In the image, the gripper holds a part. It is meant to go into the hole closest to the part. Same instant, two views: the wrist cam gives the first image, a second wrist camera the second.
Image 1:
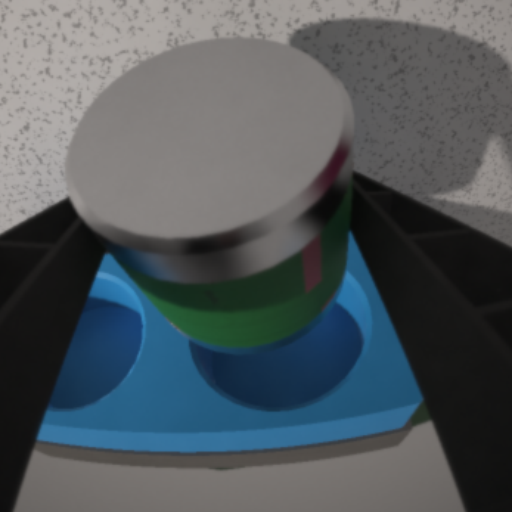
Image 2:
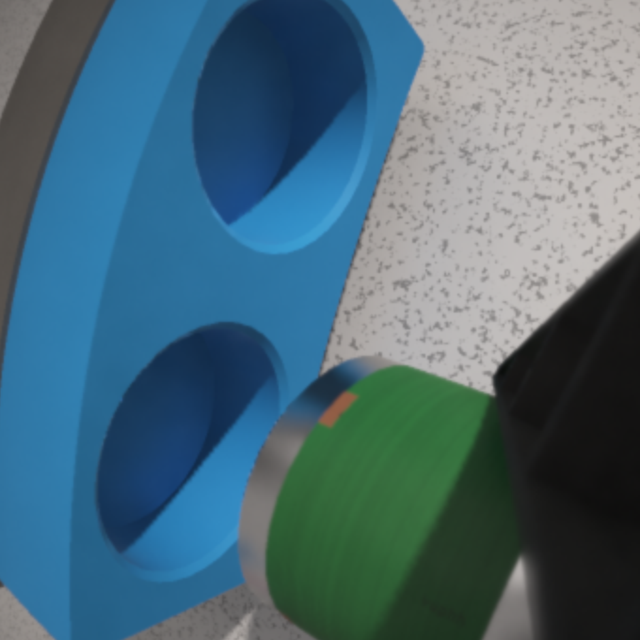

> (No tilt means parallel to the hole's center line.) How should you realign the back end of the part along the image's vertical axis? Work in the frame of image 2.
Tilt it up

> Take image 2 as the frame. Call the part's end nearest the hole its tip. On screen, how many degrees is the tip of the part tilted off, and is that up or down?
3.0°, up

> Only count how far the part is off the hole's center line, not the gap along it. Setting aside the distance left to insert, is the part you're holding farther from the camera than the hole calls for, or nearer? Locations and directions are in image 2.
Farther

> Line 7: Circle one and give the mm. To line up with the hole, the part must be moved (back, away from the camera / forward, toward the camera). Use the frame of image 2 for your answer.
Forward, toward the camera, 2.9 mm

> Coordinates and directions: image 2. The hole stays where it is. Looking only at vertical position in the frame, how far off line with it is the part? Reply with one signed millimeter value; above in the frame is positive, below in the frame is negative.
+7.0 mm

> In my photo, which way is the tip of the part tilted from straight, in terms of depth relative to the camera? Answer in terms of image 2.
Away from the camera

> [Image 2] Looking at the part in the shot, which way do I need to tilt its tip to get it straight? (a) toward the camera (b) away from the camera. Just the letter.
a

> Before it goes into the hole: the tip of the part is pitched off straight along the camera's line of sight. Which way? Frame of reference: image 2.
Away from the lens
